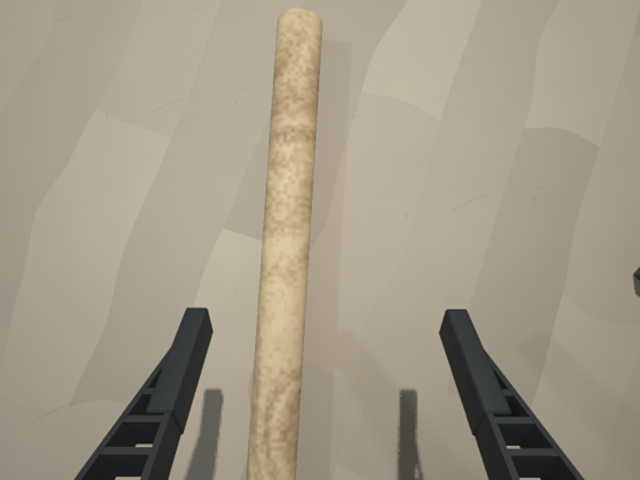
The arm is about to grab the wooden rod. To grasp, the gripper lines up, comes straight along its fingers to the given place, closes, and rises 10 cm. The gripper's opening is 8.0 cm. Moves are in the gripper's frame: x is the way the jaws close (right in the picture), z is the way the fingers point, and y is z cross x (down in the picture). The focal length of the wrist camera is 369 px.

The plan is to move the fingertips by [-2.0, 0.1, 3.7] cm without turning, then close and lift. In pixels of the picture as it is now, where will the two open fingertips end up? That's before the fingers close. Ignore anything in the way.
[184, 255] and [371, 256]

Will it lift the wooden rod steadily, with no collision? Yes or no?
No

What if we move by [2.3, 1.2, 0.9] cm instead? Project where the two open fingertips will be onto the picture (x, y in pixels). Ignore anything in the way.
[280, 323] and [487, 324]

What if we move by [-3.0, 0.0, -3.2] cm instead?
[75, 407] and [365, 408]

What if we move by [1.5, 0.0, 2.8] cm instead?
[264, 268] and [460, 269]

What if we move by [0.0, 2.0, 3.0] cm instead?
[234, 299] and [414, 300]

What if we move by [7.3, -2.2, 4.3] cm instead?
[407, 203] and [603, 205]

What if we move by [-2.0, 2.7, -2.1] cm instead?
[152, 419] and [384, 420]

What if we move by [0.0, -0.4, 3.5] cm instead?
[229, 248] and [421, 249]

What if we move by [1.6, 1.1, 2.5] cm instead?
[268, 291] and [458, 292]
